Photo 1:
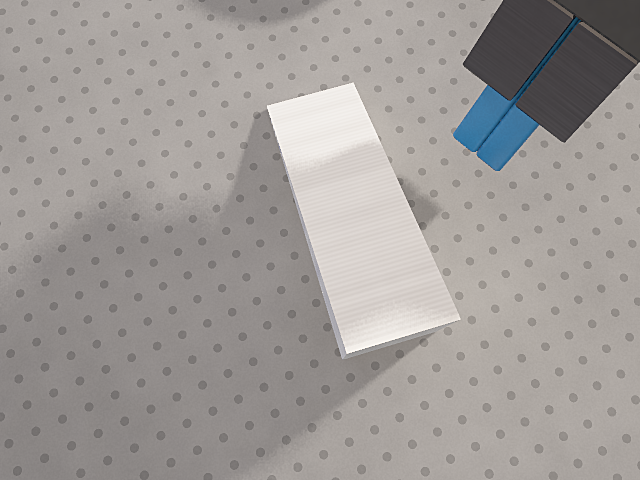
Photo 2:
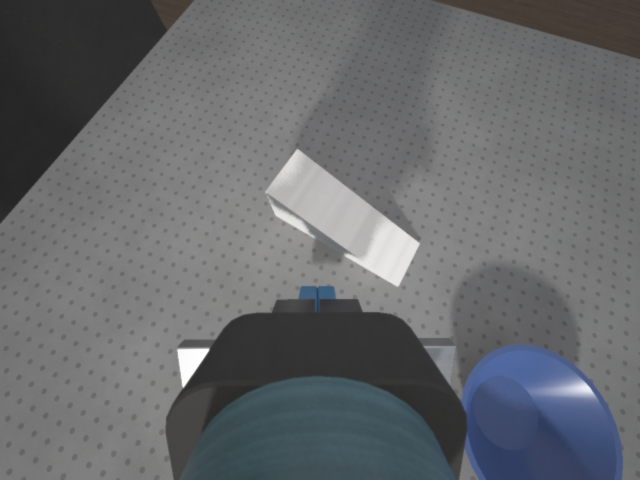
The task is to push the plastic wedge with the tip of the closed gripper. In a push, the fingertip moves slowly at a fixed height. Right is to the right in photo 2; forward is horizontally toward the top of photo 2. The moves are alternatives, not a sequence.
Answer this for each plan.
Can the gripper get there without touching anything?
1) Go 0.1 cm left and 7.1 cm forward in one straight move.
No
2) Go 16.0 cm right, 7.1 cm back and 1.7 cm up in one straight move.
No
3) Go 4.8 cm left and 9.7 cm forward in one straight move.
No
